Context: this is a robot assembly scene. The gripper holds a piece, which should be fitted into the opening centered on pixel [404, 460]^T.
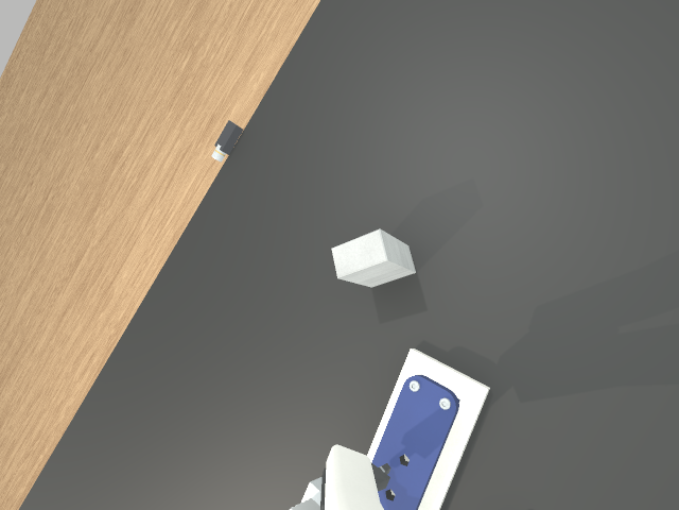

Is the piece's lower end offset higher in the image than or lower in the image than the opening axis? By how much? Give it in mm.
Lower, 4.0 mm

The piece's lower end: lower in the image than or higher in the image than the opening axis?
Lower

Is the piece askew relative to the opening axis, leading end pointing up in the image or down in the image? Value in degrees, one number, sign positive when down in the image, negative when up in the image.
4

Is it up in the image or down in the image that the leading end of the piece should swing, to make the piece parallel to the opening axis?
Up

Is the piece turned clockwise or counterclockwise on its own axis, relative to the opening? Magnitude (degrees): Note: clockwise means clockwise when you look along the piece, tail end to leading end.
Can't tell exactly from this view: probably between 15 deg clockwise and 13 deg counterclockwise. I'd look again from closer, or from another side.

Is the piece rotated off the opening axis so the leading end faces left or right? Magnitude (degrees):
0 deg

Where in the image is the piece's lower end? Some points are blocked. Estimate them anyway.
[387, 467]

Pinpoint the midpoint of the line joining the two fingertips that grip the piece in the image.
[336, 493]

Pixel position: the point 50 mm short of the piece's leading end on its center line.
[333, 497]

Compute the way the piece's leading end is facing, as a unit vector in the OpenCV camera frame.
[0.51, 0.25, 0.83]

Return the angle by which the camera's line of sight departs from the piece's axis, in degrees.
27 deg

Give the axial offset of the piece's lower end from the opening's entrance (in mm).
1.9 mm

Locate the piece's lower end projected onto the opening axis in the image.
[402, 461]

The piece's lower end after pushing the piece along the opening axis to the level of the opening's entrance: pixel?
[389, 466]

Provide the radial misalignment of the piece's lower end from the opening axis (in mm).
8.9 mm
